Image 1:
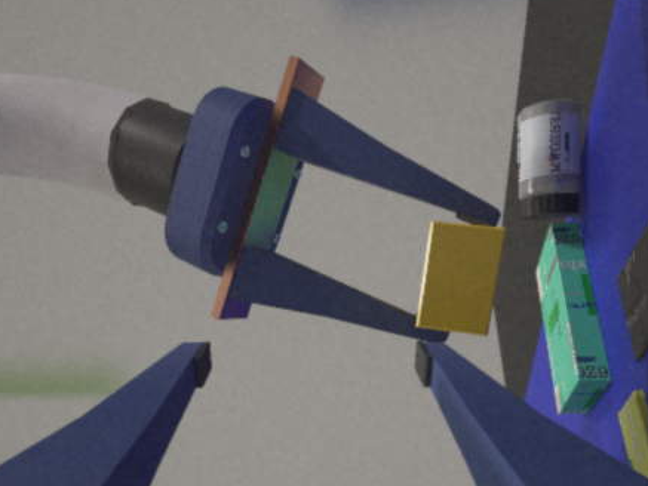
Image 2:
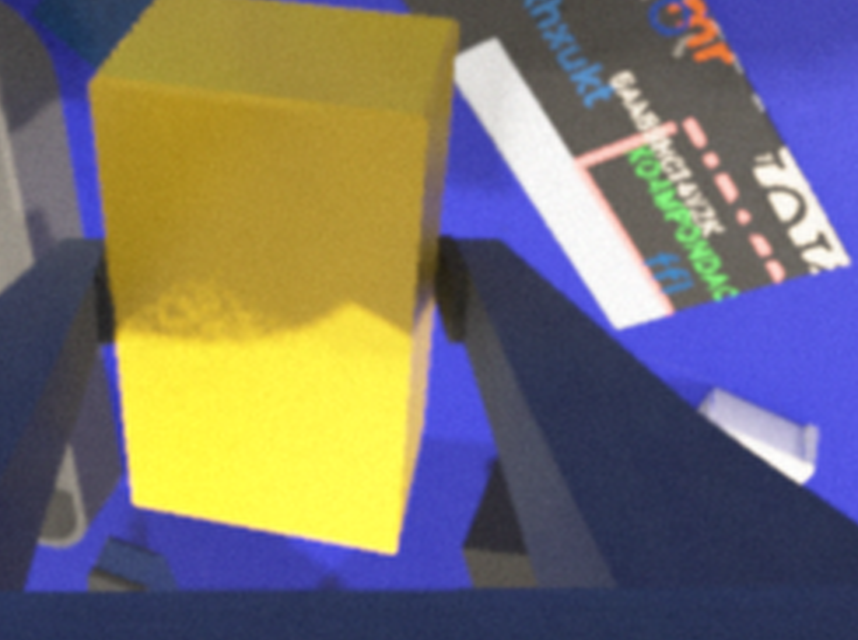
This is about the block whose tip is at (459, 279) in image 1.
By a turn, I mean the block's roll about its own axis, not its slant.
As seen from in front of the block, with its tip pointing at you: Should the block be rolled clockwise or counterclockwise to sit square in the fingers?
clockwise
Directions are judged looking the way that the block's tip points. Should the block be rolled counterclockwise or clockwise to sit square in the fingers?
counterclockwise
